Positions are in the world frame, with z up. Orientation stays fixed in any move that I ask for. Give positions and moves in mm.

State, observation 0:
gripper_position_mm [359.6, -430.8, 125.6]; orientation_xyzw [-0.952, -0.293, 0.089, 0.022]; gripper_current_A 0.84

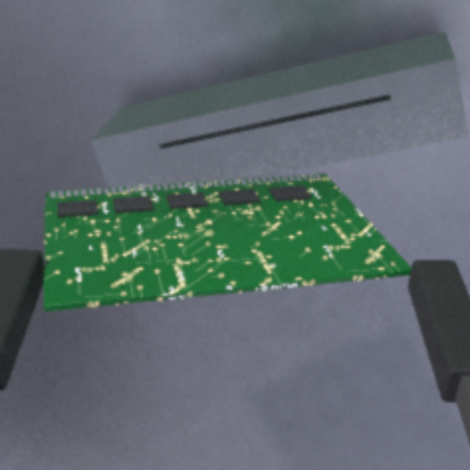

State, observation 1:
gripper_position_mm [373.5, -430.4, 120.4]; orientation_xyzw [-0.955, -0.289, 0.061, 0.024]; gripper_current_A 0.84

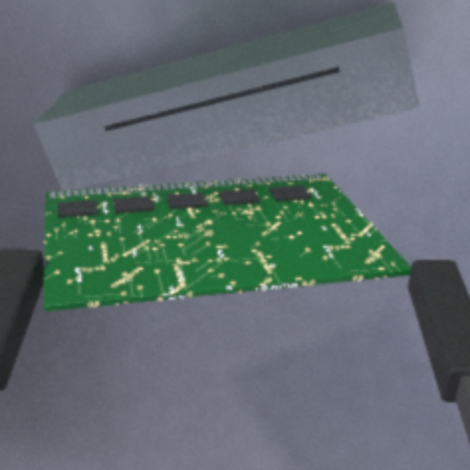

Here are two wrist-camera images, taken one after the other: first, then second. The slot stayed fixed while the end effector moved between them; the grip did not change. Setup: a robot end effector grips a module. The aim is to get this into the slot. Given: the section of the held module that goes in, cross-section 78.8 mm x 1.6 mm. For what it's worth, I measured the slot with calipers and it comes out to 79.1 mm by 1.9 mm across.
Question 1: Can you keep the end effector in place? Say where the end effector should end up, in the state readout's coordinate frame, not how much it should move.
[373.5, -430.4, 120.4]

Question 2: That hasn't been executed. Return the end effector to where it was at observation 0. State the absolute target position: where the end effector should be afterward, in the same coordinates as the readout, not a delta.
[359.6, -430.8, 125.6]
